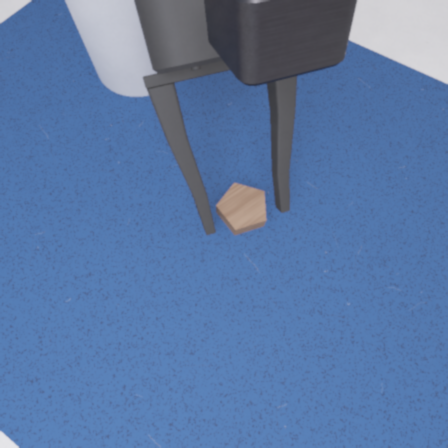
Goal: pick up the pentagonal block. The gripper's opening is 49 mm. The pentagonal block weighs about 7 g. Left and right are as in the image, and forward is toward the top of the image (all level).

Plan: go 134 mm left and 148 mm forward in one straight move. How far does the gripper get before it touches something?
About 12 mm
